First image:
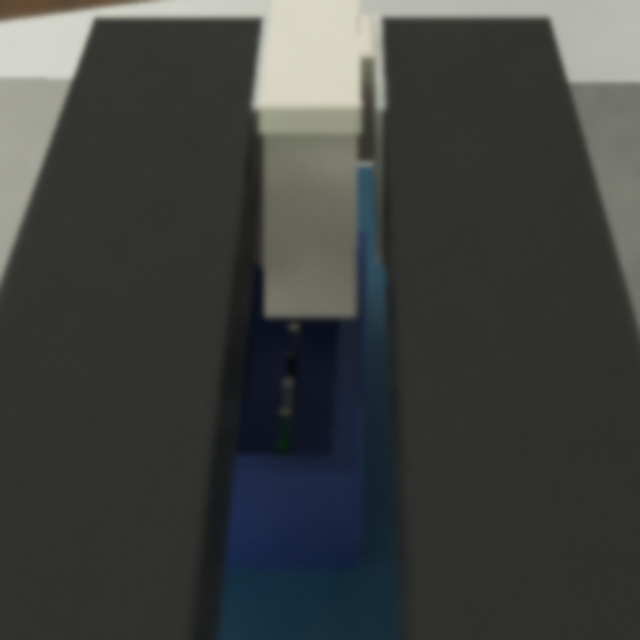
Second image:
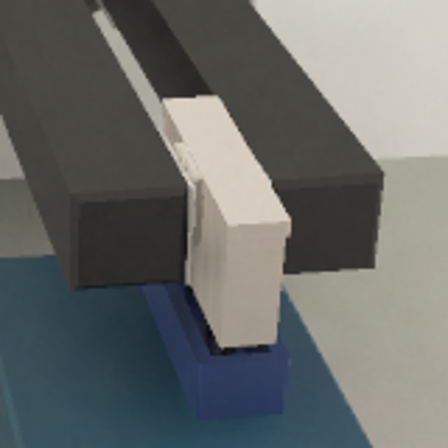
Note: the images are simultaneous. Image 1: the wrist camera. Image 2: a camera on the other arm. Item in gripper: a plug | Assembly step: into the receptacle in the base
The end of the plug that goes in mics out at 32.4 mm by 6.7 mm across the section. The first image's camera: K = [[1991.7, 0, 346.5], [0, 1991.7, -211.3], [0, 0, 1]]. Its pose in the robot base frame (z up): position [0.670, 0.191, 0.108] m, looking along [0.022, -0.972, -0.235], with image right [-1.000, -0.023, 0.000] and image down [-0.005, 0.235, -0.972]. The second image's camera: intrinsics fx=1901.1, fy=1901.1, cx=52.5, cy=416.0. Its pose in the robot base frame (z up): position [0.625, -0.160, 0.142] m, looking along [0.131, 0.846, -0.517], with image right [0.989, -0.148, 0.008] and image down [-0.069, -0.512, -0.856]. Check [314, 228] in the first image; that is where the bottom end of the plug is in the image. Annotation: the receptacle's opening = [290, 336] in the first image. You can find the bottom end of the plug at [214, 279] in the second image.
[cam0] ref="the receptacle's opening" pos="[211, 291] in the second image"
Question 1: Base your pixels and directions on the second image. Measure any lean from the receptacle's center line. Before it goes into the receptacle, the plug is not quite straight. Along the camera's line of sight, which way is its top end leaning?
Toward the camera
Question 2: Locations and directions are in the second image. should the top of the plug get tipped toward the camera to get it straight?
no
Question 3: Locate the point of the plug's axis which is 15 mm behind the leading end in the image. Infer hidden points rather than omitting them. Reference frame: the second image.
[222, 168]
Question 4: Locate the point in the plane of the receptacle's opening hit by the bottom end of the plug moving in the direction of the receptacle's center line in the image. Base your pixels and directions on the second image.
[211, 318]
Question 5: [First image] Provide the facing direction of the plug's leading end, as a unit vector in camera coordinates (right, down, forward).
[0.00, 0.98, 0.19]
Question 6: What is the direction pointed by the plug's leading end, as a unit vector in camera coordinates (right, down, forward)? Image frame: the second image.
[-0.01, 0.83, 0.55]
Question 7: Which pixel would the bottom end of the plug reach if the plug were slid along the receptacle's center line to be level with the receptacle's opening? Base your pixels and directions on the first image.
[314, 291]
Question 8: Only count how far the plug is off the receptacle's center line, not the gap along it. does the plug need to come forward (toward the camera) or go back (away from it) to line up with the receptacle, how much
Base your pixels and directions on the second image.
back, 7.5 mm
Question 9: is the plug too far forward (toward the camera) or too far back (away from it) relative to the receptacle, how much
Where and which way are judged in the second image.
too far forward, 7.5 mm
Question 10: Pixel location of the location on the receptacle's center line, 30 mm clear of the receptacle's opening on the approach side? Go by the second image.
[224, 68]
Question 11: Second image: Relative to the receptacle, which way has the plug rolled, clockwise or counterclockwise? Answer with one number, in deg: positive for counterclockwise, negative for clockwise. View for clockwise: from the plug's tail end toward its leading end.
1.3
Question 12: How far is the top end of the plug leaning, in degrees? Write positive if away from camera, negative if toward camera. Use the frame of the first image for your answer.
+2.5°
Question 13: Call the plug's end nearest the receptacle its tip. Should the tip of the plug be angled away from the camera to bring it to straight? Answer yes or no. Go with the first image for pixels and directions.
yes
